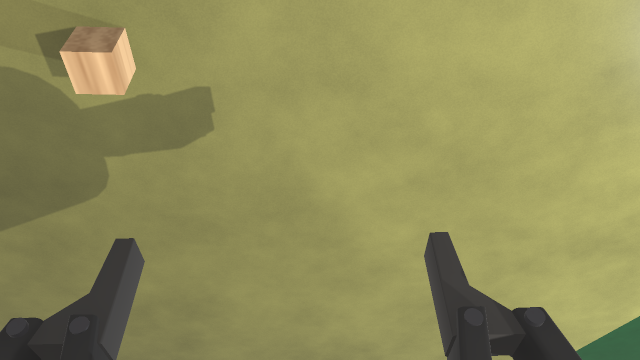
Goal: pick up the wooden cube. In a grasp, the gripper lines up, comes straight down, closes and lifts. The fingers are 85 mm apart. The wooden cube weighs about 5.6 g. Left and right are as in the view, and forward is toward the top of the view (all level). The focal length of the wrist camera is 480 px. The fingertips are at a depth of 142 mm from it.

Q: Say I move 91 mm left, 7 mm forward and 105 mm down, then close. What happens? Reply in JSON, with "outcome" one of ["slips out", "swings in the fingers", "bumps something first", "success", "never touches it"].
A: {"outcome": "success"}
